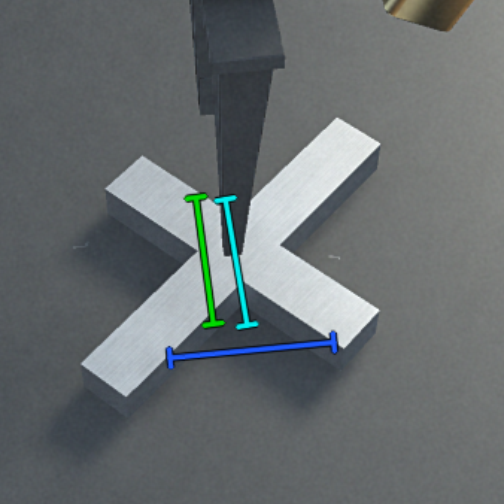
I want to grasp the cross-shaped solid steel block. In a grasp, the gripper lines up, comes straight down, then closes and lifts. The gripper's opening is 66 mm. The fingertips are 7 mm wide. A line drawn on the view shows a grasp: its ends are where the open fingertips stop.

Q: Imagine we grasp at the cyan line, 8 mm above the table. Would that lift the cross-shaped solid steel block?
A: Yes
